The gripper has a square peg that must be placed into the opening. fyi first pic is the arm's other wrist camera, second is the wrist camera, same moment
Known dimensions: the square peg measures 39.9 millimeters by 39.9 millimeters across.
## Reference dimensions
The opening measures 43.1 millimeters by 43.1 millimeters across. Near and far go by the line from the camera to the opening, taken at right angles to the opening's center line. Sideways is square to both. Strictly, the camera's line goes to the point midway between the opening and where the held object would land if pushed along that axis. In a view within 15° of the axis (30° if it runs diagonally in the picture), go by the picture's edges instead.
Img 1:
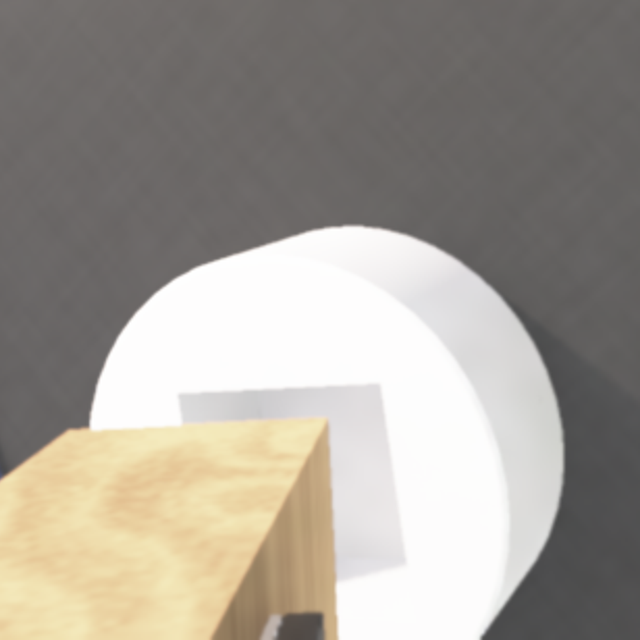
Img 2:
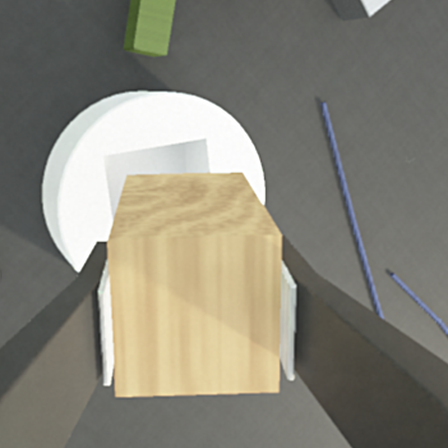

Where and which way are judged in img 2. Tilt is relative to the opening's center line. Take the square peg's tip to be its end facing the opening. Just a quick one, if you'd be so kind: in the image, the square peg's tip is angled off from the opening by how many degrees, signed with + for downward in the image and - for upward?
-13°
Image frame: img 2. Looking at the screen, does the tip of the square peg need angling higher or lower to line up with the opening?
Lower
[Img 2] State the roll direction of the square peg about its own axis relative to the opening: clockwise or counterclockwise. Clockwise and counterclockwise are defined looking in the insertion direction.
clockwise
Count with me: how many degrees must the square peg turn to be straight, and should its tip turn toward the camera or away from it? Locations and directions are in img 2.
17 degrees, toward the camera.
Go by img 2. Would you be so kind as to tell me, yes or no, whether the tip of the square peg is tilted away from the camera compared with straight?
Yes
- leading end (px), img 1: [205, 551]
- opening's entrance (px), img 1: [292, 503]
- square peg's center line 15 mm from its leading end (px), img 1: [179, 592]
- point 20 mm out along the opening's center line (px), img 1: [229, 550]
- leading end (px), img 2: [186, 229]
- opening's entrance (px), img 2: [163, 200]
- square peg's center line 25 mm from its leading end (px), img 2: [188, 251]
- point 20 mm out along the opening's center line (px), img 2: [182, 209]
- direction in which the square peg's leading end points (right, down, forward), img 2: [-0.01, -0.25, 0.97]
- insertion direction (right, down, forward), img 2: [-0.37, -0.18, 0.91]
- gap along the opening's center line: 30.6 mm
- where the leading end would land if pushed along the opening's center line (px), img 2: [156, 213]
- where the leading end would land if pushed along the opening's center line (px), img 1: [305, 479]
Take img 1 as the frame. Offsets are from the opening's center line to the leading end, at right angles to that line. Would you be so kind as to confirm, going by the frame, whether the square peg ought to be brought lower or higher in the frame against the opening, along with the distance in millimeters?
Lower, 2.1 mm
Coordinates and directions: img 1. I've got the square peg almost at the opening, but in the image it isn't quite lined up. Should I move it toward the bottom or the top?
bottom
